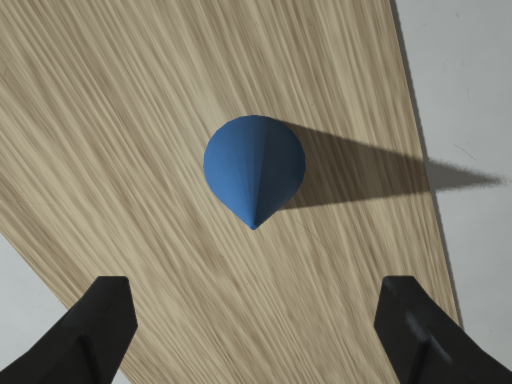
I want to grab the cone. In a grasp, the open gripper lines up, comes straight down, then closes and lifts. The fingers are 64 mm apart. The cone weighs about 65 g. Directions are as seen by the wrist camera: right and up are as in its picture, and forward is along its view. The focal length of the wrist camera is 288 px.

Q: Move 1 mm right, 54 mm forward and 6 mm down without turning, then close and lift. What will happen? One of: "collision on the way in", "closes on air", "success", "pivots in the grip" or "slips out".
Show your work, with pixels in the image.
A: Open fingertips: (186, 269) and (328, 269)
Their height above the table: 56 mm
Way in: clear.
Between the pads: nothing. They close 16 mm to the side of it.
Answer: closes on air
